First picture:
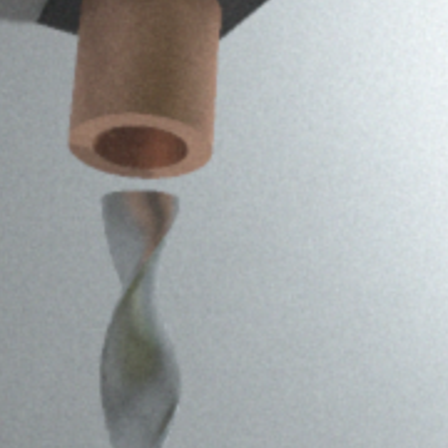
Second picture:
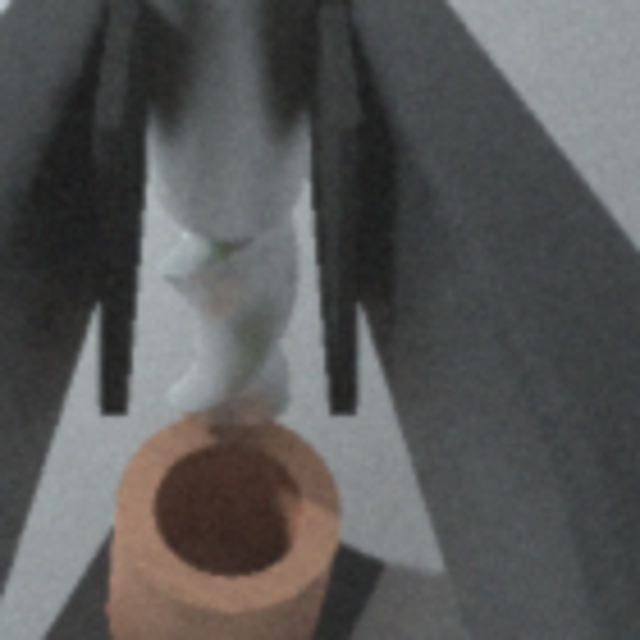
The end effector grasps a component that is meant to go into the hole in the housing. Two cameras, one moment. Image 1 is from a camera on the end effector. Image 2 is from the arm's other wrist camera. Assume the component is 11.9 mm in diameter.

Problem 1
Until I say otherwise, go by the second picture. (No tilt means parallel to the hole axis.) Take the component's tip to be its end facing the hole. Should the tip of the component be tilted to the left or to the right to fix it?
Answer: The tip should be tilted to the left.

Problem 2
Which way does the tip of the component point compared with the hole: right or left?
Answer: Right

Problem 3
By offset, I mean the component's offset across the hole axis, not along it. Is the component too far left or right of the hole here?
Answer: left

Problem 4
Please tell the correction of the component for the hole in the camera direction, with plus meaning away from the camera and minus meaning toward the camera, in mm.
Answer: -10 mm

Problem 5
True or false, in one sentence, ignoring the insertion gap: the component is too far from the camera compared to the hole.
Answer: True, it is too far from the camera.

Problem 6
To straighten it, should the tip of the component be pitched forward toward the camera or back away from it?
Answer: The tip should be pitched forward toward the camera.

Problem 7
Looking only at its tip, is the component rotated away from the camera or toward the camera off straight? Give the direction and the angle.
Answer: Away from the camera, 7°

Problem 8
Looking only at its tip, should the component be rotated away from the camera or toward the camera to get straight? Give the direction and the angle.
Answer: Toward the camera, 7°
